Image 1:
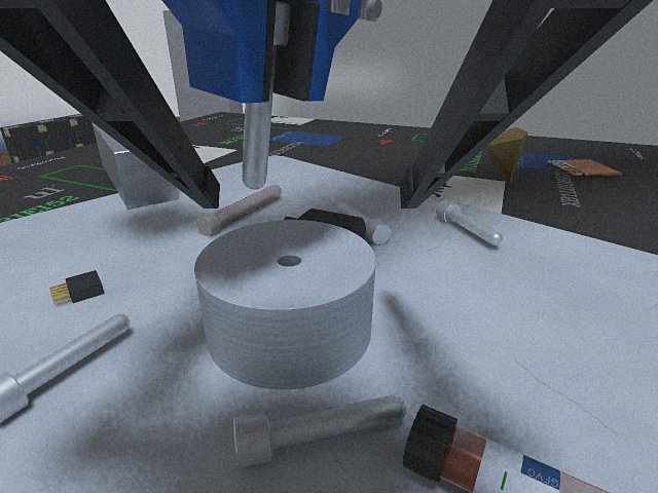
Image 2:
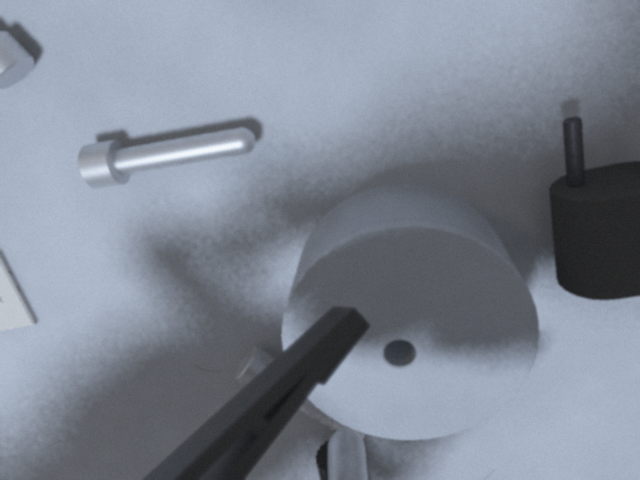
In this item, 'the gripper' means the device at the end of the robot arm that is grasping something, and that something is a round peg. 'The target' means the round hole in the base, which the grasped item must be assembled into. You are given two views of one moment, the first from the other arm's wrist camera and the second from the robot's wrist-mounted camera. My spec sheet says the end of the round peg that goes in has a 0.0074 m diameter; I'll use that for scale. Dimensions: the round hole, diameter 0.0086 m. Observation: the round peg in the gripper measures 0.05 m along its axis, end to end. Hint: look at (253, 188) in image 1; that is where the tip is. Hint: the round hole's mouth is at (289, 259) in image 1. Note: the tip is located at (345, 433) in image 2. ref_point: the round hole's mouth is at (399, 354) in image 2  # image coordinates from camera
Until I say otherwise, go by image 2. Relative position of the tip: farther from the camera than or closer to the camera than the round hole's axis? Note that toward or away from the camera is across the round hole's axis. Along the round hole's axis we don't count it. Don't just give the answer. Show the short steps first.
Image 2: tip at (345, 433), round hole at (399, 354)
Image 1: tip at (253, 188), round hole at (289, 259)
Let g be the gap along the axis, d the offset away from image 2's camera, and s the offset to the right in image 2
s ≈ -12.8 mm
In image 2 it looks 15.4 mm out along the axis: 0.58 g + 0.81 d + 0.06 s = 15.4
In image 1 it looks 22.3 mm out along the axis: 0.87 g - 0.33 d + 0.36 s = 22.3
Solving: g = 30.3 mm, d = -1.7 mm
So: closer
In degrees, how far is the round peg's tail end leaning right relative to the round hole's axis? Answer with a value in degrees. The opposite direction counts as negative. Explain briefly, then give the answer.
Tip at (345, 433)
10 mm back along its center line: (347, 476)
If it were straight, that would be at (343, 472)
The difference has a component of 4.3 px right
At about 5.27 px/mm, that's 4.3 / 5.27 = 0.8 mm
Its tail end leans asin(0.8 / 10) = 5° that way, so its tip points left
So: 5
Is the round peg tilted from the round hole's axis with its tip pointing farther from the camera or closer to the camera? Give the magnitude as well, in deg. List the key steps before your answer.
If it were straight, the round peg would be seen about 44° from end-on
It's seen about 50° from end-on
Its tail end leans 50 - 44 = 6° farther from the camera, so its tip points closer to the camera
So: 6 degrees closer
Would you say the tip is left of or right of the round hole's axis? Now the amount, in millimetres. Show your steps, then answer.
Tip at (345, 433), round hole at (399, 354)
Gap along the axis ≈ 30.2 mm
Pushed straight in, it lands at (350, 348)
Its miss has a component of 49.5 px left
Scale that way ≈ 3.86 px/mm
Offset = 49.5 / 3.86 = 12.8 mm
So: 12.8 mm left
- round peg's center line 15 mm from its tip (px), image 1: (256, 139)
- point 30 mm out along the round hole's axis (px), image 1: (286, 179)
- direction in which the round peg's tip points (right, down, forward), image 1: [-0.13, 0.88, 0.45]
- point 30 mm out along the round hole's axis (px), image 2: (407, 440)
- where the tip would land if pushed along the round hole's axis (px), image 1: (260, 273)
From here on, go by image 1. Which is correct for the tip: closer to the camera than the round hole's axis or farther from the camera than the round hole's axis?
closer
